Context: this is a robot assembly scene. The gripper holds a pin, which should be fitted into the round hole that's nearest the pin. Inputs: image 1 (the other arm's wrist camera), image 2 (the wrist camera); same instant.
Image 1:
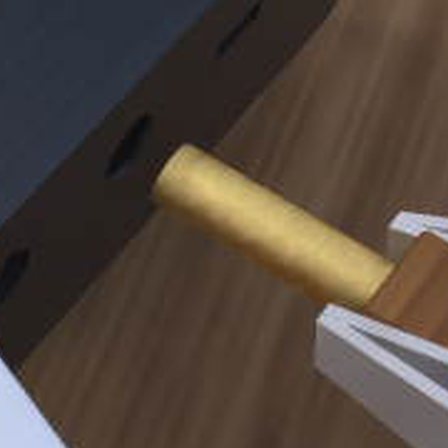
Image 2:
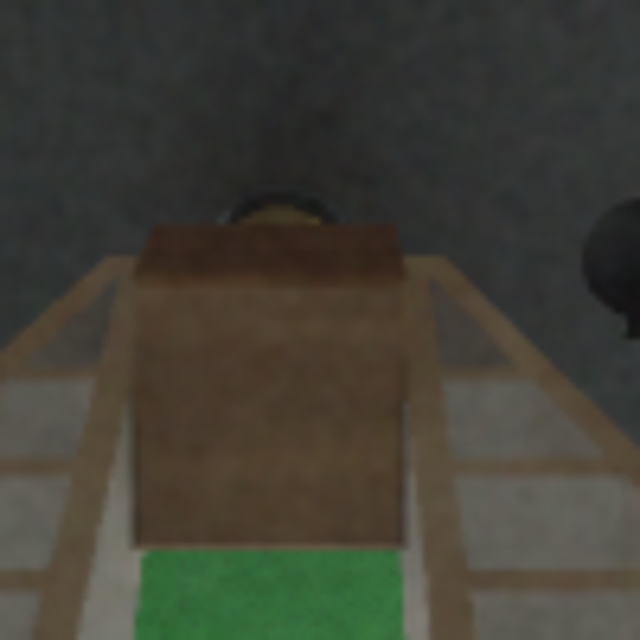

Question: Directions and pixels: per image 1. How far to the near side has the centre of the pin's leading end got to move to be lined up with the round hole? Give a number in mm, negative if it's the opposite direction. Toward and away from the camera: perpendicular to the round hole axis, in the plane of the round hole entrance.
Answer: 0.1
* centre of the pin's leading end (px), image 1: (170, 172)
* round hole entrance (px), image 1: (129, 148)
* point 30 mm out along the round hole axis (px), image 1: (307, 254)
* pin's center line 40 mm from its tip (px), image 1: (420, 322)
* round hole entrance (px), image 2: (282, 258)
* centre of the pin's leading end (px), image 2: (280, 270)
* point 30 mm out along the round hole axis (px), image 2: (277, 316)
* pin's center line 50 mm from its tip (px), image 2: (271, 388)
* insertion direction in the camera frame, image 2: [0.00, -0.16, 0.99]
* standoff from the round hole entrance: 7.2 mm
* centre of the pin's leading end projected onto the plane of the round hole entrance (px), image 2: (281, 257)
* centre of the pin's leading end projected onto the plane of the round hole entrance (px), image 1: (129, 148)
